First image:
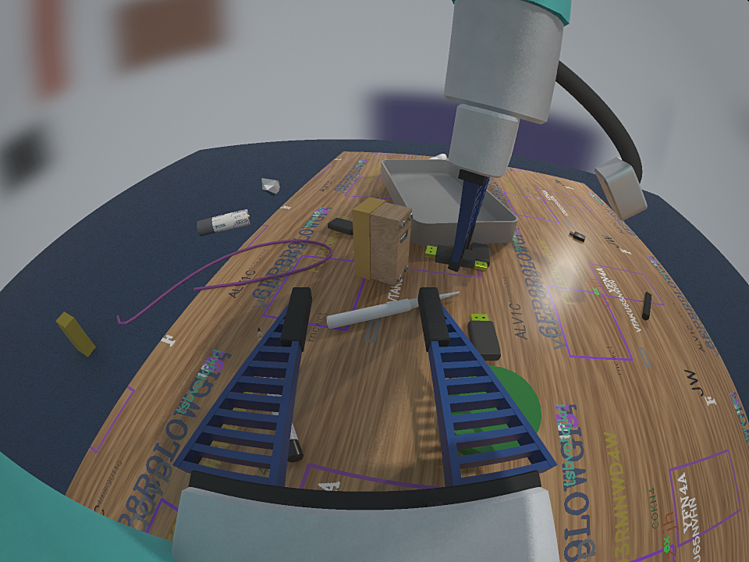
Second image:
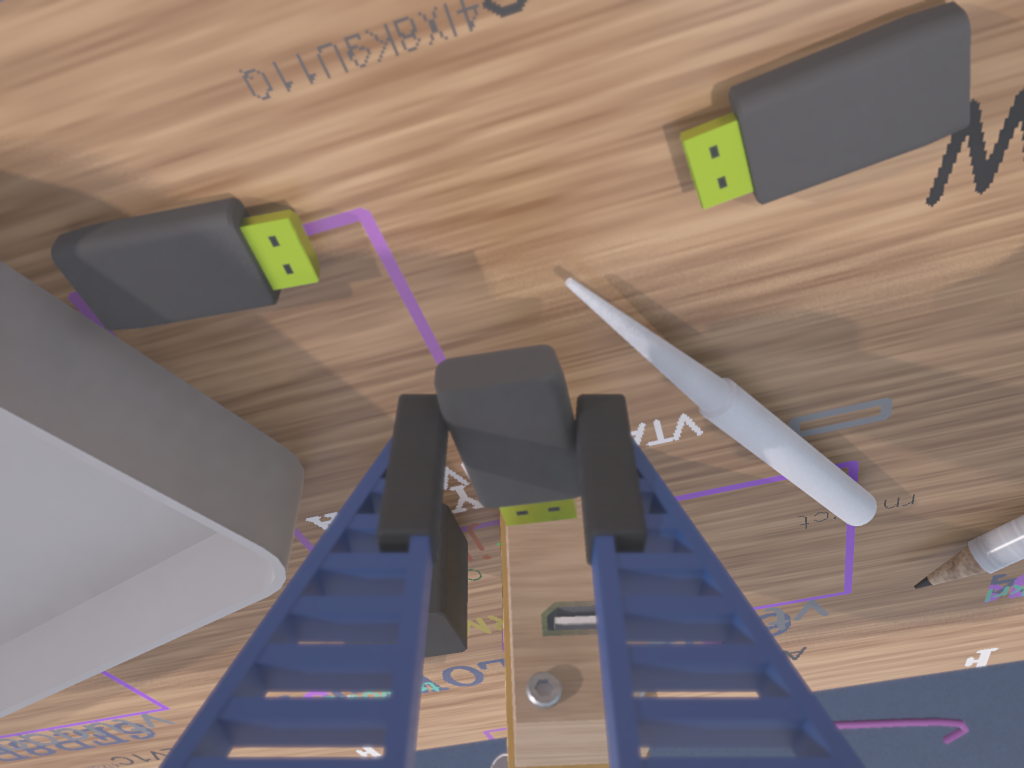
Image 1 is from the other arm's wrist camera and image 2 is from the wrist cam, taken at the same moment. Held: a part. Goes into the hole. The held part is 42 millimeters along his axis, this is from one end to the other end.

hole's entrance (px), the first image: (404, 236)
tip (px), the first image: (426, 251)
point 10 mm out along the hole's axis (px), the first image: (415, 239)
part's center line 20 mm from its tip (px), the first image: (449, 255)
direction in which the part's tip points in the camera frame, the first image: [-0.95, -0.17, 0.25]
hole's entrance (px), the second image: (582, 617)
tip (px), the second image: (541, 513)
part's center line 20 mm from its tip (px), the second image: (521, 452)
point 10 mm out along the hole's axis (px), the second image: (586, 593)
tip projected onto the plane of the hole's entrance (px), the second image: (539, 560)
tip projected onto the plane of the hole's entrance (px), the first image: (406, 246)
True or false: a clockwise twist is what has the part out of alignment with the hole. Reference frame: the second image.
True
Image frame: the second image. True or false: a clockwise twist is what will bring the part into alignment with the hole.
False
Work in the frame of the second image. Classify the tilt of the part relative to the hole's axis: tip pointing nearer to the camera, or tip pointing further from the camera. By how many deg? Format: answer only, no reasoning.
2° further
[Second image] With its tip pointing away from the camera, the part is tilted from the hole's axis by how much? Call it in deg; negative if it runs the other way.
2
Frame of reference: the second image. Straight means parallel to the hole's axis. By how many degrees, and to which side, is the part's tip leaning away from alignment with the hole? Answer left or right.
12 degrees, right
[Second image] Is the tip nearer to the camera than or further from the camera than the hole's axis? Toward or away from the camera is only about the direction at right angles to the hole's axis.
further
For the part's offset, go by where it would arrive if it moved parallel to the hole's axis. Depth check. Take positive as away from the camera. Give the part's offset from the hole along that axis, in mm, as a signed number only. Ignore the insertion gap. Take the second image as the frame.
+11.9
